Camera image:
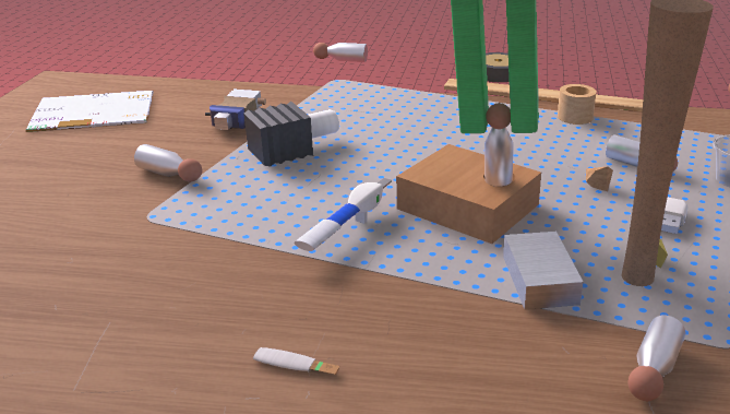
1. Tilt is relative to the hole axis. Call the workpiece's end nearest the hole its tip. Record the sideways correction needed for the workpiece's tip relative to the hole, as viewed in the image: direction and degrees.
Left, 3°
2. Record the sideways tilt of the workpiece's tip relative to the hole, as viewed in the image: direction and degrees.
Right, 3°
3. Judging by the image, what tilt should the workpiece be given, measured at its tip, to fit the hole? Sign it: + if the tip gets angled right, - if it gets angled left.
-3°
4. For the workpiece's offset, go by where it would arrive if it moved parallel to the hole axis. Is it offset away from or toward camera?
Toward
